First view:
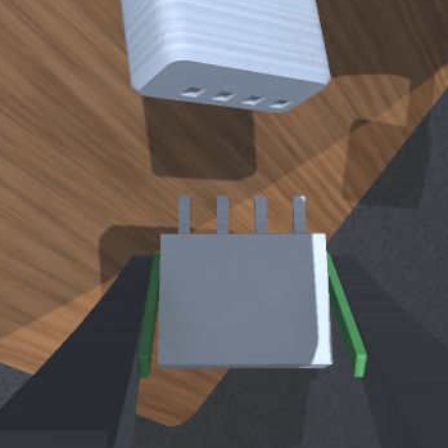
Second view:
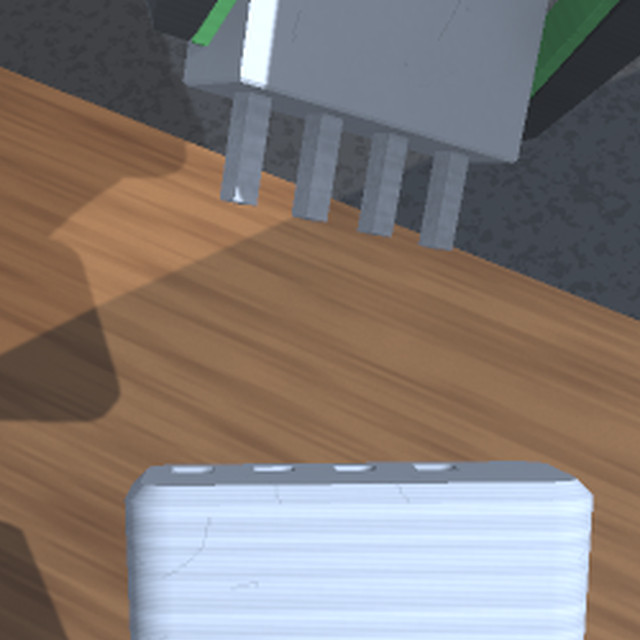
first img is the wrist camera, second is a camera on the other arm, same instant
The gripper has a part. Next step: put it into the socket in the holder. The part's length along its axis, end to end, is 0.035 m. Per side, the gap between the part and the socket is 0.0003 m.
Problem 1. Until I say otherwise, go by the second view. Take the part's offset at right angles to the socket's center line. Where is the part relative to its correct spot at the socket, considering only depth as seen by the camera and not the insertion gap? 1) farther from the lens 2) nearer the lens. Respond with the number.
1

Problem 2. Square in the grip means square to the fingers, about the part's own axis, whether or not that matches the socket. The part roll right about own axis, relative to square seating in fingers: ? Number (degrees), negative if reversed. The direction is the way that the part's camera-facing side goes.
0.4

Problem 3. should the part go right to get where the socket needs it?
no

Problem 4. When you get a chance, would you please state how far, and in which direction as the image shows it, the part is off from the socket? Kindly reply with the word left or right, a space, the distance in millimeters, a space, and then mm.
right 2.5 mm

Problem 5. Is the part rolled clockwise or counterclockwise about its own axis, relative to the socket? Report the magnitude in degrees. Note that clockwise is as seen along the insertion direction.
counterclockwise, 33.3°
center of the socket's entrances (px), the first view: (238, 98)
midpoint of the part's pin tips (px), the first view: (241, 198)
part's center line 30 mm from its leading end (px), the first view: (243, 342)
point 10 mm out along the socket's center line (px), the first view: (245, 141)
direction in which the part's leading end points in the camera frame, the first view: [0.00, -0.95, 0.32]
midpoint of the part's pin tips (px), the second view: (342, 226)
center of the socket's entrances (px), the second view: (314, 468)
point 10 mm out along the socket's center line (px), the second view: (315, 363)
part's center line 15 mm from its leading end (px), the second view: (370, 55)
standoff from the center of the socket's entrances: 22.5 mm
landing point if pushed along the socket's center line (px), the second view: (340, 466)
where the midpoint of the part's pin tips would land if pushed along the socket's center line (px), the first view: (225, 99)

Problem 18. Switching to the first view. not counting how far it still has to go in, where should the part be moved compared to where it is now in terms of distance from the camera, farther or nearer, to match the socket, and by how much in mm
farther, 0.6 mm

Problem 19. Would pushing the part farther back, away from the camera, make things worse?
No
